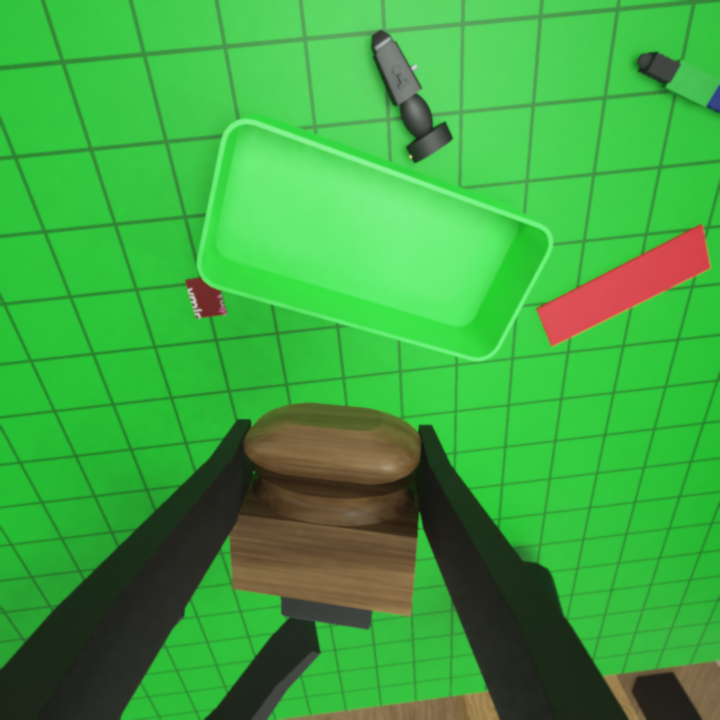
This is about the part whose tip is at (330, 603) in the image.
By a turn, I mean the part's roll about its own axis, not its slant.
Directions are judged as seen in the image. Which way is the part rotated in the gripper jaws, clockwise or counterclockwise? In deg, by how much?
9° clockwise

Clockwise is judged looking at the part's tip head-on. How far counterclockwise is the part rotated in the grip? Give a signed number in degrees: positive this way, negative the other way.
+9

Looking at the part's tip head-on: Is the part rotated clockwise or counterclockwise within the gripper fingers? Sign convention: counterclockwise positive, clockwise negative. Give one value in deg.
+9
